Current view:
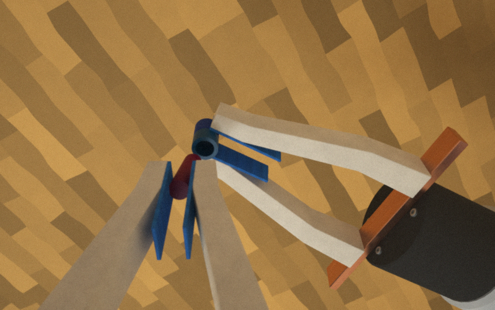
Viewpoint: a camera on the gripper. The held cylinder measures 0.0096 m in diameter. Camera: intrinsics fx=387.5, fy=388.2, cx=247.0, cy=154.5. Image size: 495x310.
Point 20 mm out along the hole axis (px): (202, 169)
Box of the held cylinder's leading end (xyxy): [184, 153, 202, 170]
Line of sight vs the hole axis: 32°
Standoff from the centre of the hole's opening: 7 mm
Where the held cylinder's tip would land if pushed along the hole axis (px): (194, 155)
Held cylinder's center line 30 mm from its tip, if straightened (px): (187, 197)
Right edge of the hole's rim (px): (214, 150)
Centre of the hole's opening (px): (204, 148)
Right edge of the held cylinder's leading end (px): (201, 163)
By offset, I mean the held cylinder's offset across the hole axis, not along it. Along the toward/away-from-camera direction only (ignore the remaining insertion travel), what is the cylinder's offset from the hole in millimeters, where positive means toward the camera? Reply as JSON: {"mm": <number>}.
{"mm": -5}
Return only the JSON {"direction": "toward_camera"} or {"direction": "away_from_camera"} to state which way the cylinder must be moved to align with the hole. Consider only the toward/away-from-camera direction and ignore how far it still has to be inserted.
{"direction": "toward_camera"}
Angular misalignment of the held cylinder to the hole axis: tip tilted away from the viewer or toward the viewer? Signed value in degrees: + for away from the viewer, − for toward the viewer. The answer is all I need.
12
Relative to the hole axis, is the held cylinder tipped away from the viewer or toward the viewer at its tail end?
Toward
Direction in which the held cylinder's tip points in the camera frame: [0.05, -0.33, 0.94]
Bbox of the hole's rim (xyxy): [195, 140, 214, 156]
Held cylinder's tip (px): (193, 162)
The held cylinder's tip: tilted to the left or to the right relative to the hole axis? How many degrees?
Right, 7°
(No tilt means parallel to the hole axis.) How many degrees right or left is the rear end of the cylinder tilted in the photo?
7° left.
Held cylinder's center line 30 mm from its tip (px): (181, 185)
